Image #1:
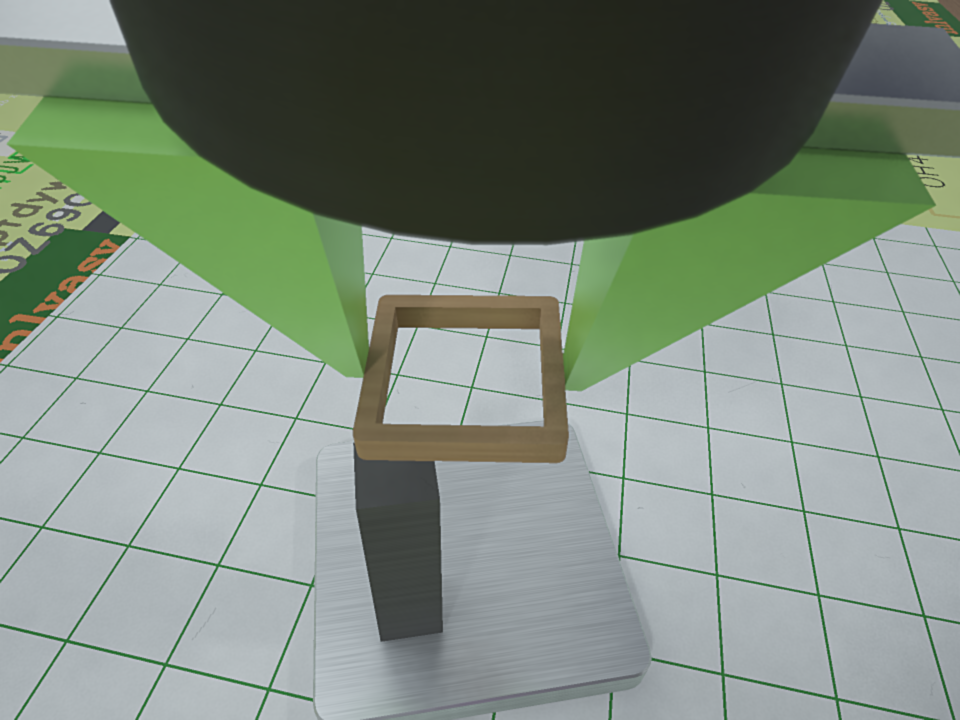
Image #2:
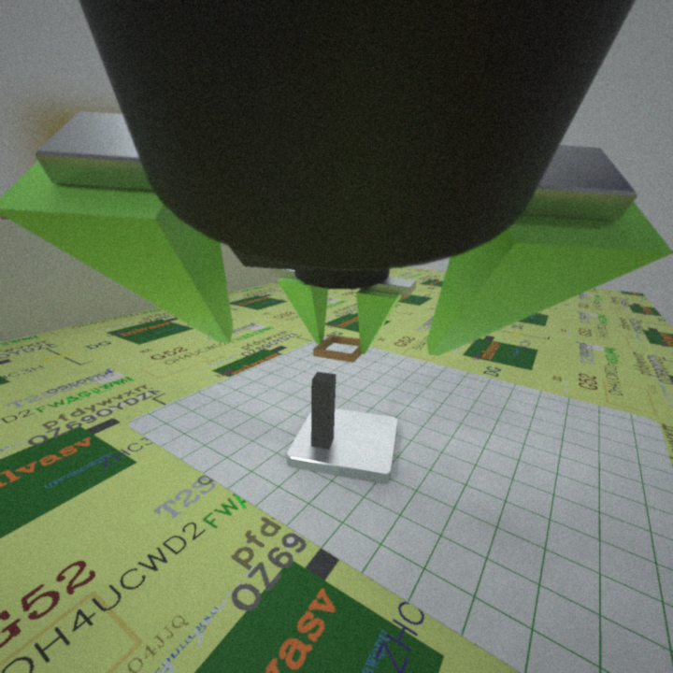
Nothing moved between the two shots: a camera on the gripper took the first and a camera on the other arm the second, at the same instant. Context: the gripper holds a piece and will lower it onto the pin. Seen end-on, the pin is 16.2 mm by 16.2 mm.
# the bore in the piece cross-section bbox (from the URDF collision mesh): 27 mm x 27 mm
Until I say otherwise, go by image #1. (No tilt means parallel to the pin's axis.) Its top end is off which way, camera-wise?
Toward the camera.
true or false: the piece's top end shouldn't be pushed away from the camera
false
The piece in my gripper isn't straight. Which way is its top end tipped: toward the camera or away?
Toward the camera.
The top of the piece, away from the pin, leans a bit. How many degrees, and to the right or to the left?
3° to the left
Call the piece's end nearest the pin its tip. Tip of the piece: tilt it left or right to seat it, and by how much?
Left by 3°
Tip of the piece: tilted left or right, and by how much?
Right by 3°
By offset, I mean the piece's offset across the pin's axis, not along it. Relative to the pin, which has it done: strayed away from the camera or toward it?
away
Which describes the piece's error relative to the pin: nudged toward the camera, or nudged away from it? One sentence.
It's nudged away from the camera.
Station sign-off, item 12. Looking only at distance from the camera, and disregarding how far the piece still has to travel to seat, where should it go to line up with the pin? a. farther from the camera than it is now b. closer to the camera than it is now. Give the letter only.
b
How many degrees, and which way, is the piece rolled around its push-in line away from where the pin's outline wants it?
11° clockwise.
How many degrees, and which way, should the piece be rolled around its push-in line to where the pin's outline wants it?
11° counterclockwise.
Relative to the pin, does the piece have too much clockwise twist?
Yes.
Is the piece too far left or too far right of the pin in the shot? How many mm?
Right, 14 mm
